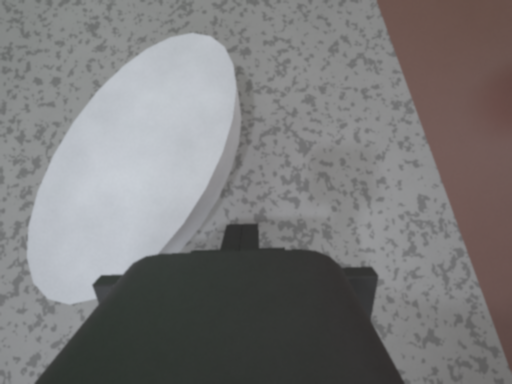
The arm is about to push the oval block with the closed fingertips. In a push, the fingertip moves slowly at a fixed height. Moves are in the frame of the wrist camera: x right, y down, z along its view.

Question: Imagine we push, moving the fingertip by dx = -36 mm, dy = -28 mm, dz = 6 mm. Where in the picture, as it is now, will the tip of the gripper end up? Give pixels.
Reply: [183, 186]

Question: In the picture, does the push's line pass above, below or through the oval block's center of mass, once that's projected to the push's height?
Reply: Through it

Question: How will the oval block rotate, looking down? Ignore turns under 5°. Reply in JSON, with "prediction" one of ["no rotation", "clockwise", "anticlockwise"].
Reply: {"prediction": "no rotation"}
